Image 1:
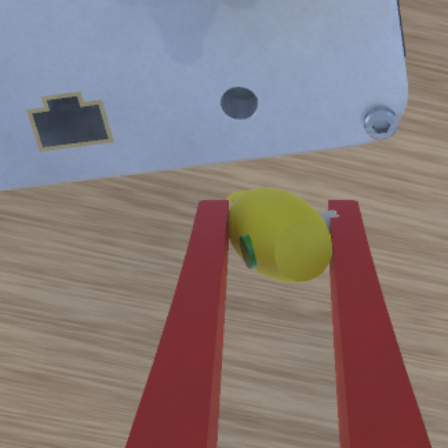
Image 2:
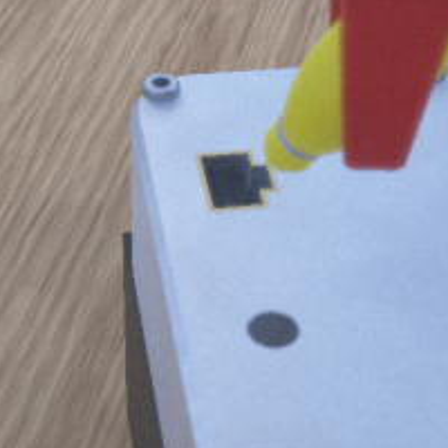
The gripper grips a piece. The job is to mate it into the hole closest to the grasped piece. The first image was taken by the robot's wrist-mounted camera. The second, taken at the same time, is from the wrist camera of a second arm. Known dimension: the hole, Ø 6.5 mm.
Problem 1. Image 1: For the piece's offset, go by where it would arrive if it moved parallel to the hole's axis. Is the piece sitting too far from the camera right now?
Yes
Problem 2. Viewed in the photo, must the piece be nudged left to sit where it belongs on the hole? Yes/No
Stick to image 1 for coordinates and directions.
Yes
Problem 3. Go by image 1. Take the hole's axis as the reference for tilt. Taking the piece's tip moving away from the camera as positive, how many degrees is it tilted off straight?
27.9°
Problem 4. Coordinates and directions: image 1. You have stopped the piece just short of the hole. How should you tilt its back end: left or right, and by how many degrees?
Left, 16.2°
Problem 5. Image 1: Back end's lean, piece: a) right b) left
a
